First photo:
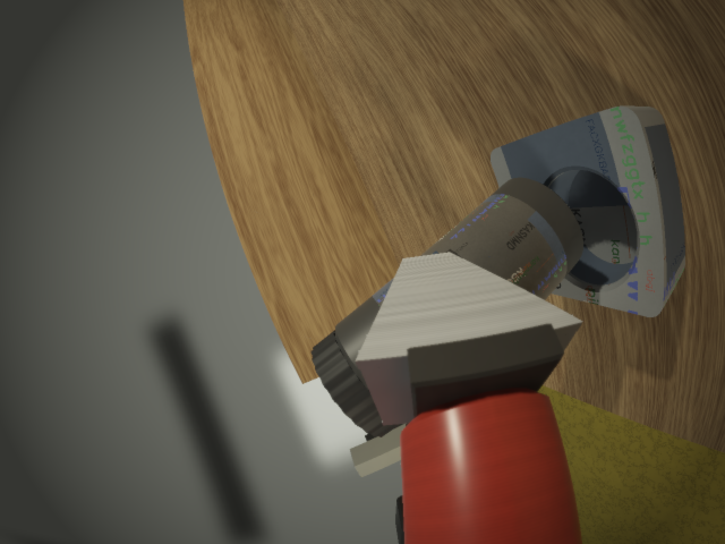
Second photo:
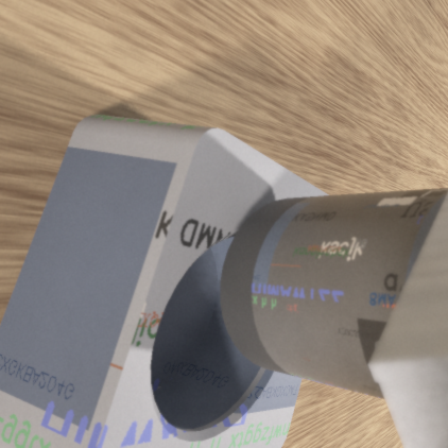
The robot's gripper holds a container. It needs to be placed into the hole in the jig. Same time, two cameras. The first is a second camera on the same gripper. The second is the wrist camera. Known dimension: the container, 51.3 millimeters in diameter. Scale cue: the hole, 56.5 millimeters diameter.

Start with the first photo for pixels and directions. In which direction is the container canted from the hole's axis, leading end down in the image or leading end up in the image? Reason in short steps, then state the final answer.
Leading end at [541, 221]
50 mm back along its center line: [471, 290]
If it were straight, that would be at [464, 260]
The difference has a component of 30.1 px down in the image
At about 2.44 px/mm, that's 30.1 / 2.44 = 12.3 mm
Its back end leans asin(12.3 / 50) = 14° that way, so its leading end points up in the image
Final answer: Up

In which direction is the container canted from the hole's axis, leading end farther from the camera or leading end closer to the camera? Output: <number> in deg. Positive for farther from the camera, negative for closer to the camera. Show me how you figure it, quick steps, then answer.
If it were straight, the container would be seen about 43° from end-on
It's seen about 56° from end-on
Its back end leans 56 - 43 = 13° farther from the camera, so its leading end points closer to the camera
Final answer: -13

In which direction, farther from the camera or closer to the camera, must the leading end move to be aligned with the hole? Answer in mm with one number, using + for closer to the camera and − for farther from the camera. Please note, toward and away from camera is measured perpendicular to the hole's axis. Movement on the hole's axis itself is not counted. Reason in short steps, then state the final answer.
The first photo: leading end at [541, 221], hole at [583, 231]
The second photo: leading end at [289, 282], hole at [233, 332]
Let g be the gap along the axis, d the offset away from the first photo's camera, and s the offset downward in the first photo
s ≈ -13.7 mm
In the first photo it looks 15.2 mm out along the axis: 0.6 g + 0.8 d + 0.06 s = 15.2
In the second photo it looks 10.4 mm out along the axis: 0.82 g - 0.28 d - 0.51 s = 10.4
Solving: g = 8.8 mm, d = 13.5 mm
Final answer: +13.5
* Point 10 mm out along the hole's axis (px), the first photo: [572, 238]
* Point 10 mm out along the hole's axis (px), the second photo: [261, 340]
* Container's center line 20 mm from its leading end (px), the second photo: [336, 286]
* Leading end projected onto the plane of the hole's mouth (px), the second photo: [265, 276]
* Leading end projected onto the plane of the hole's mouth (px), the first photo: [551, 216]
